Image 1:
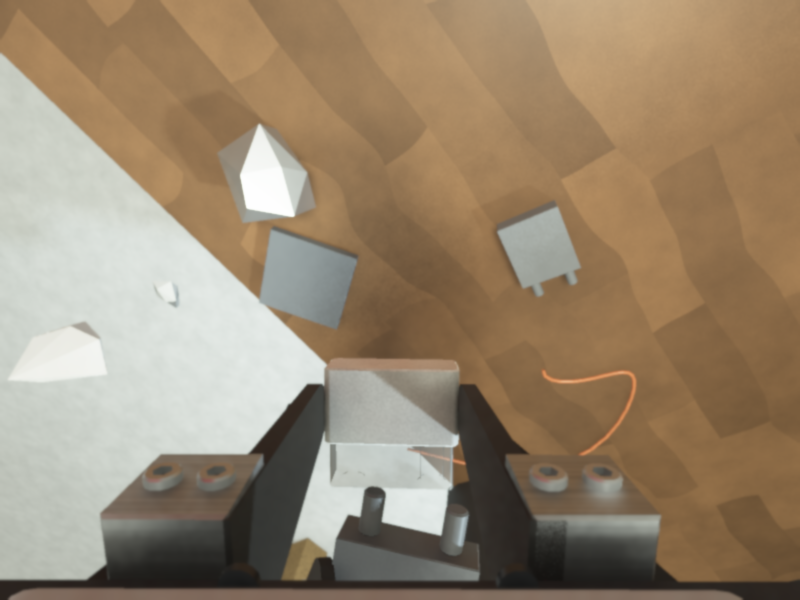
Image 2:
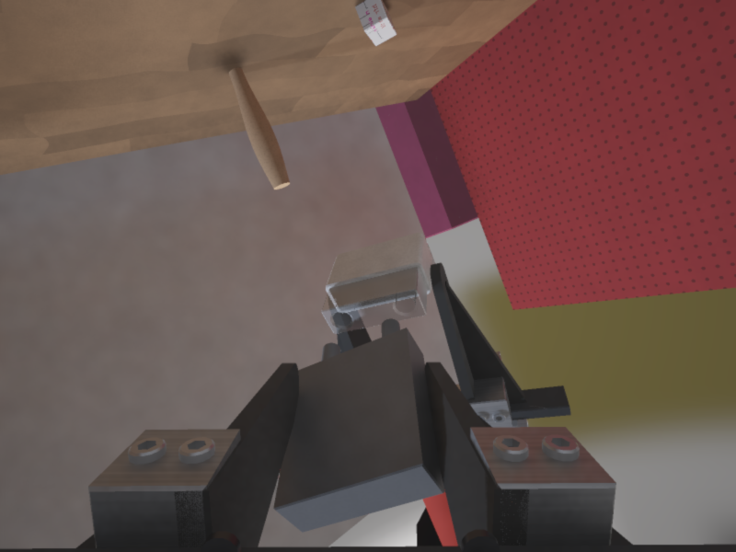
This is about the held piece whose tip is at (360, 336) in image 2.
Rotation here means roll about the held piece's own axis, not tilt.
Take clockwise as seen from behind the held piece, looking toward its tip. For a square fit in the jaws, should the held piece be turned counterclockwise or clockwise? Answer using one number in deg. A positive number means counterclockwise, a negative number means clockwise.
-27
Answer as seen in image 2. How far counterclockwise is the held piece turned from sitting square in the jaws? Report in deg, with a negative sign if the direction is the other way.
27
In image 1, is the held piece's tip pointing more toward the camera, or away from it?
toward
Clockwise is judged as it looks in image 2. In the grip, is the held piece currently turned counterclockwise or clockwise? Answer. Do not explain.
counterclockwise
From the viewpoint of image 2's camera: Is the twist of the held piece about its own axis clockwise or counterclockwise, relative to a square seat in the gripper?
counterclockwise
